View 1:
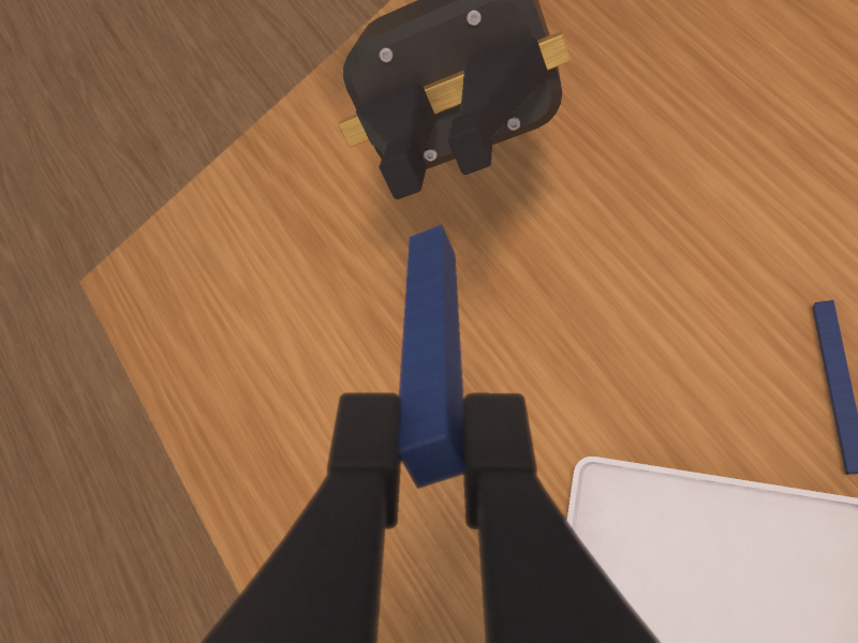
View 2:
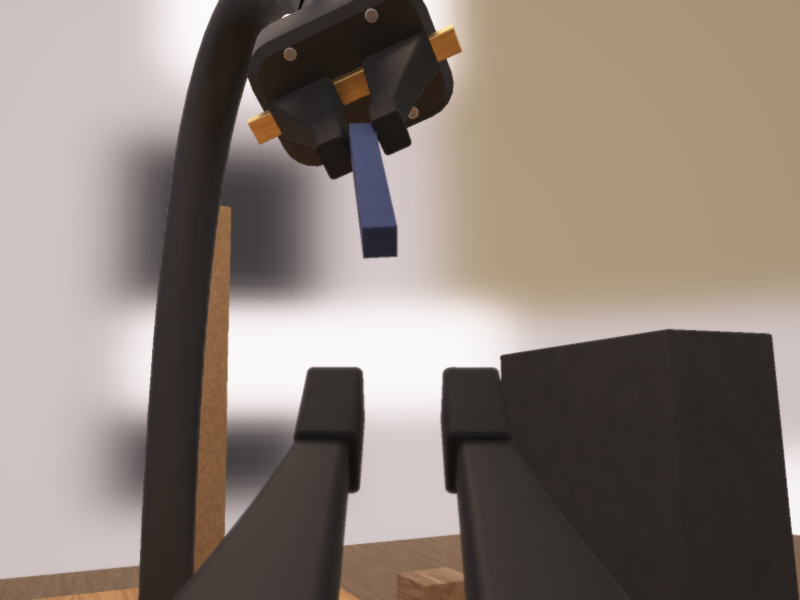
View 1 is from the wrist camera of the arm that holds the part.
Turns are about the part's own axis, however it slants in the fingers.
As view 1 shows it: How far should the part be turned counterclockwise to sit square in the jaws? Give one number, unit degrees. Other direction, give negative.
-23

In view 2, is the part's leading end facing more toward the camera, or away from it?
toward
